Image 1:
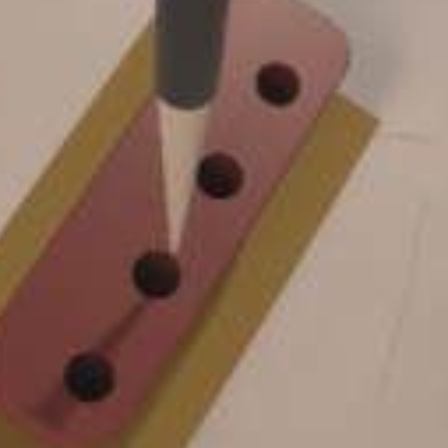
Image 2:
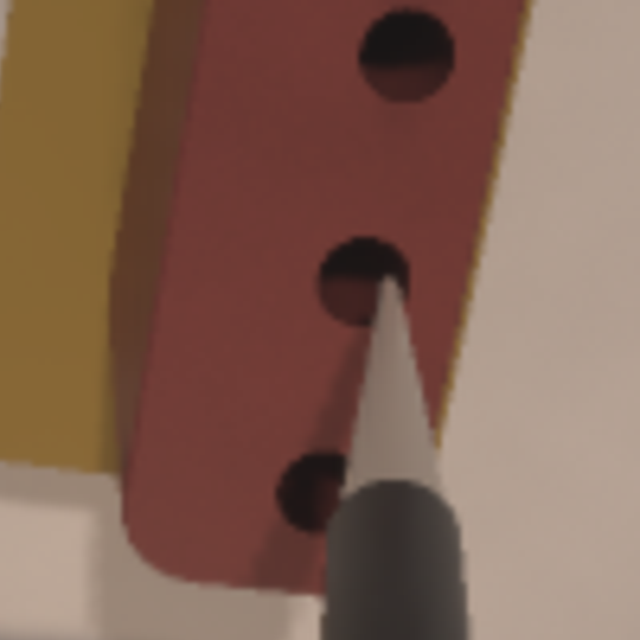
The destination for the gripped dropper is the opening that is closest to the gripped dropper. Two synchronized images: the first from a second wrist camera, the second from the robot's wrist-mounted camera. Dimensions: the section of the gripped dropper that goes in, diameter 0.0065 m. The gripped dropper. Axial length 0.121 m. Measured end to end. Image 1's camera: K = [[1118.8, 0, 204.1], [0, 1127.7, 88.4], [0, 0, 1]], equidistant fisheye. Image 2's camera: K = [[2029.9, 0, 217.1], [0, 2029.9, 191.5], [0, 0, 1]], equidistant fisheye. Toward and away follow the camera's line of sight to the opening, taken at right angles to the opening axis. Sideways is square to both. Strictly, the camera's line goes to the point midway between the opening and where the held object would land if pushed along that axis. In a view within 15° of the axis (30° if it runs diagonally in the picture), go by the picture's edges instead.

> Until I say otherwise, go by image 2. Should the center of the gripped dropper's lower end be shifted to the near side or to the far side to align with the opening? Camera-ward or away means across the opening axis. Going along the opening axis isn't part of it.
Far side
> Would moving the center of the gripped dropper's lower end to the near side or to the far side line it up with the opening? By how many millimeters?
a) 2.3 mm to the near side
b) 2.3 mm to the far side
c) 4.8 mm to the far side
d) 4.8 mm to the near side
b
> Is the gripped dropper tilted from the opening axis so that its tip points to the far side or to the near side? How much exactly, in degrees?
Far side, 8°
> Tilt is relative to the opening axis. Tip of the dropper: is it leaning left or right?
Right.
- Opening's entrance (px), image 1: [156, 274]
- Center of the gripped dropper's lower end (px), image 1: [174, 248]
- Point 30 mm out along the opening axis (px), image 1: [182, 232]
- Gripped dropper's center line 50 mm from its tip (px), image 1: [185, 100]
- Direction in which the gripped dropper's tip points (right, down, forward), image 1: [-0.05, 0.47, 0.88]
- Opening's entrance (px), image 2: [363, 282]
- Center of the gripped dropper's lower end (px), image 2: [389, 286]
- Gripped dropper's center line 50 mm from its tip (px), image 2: [393, 509]
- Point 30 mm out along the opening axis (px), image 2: [422, 418]
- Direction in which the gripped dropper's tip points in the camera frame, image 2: [0.08, -0.21, 0.97]
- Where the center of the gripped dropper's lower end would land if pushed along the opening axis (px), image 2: [373, 250]
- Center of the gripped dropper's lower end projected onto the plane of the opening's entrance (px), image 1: [167, 260]
